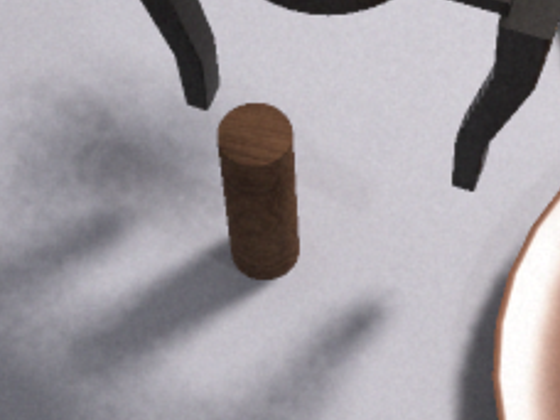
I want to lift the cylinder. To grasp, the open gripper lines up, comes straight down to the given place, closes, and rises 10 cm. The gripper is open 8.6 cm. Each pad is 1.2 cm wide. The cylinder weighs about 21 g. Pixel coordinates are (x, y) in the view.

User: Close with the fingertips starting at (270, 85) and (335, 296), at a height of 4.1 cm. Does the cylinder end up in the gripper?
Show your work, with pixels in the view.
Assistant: Way in: clear.
The fingers overlap it by 3.4 cm from their tips.
They only catch its edge, so the first finger pushes it aside.
Answer: No
